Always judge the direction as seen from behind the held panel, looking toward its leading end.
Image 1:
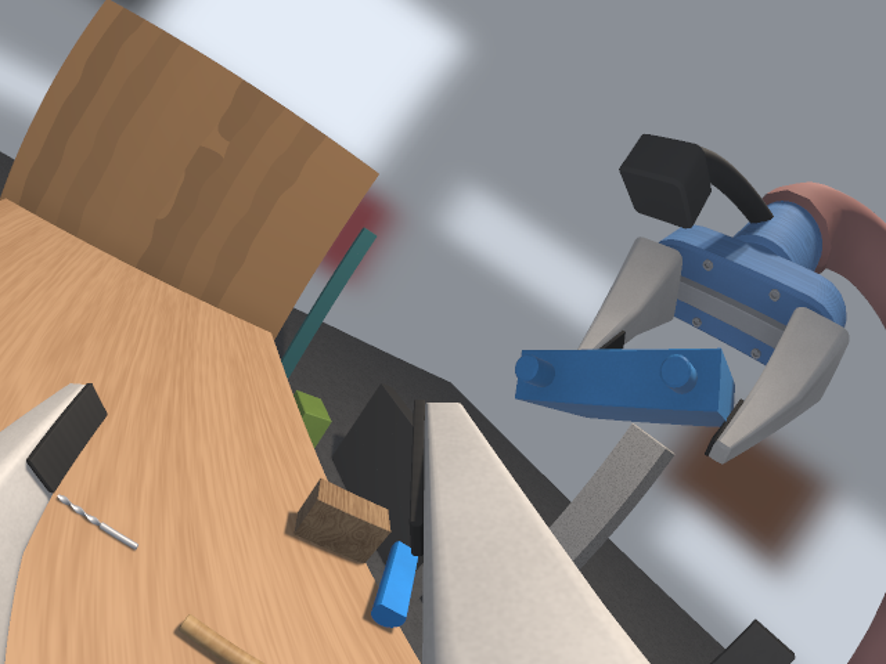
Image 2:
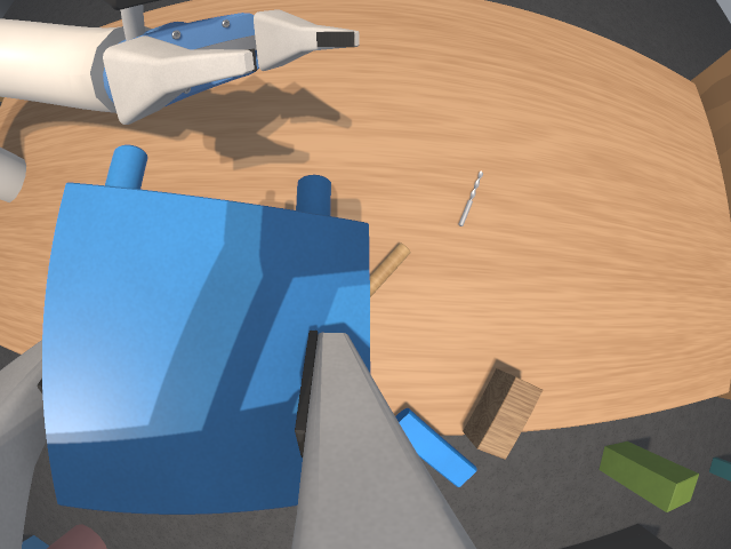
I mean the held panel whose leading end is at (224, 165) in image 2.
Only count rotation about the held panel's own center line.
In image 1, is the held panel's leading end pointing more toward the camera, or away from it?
Toward

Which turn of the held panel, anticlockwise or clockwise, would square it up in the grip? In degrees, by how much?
Anticlockwise, 28°
